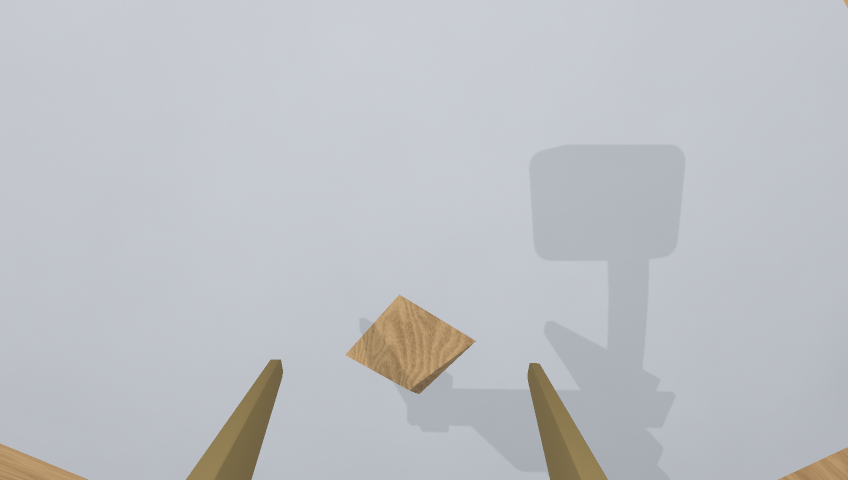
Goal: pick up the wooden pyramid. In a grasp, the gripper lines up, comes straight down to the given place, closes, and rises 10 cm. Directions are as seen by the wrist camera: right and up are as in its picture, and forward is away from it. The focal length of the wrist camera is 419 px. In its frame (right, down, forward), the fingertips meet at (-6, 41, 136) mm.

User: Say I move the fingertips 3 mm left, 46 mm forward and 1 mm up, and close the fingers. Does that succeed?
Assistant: No
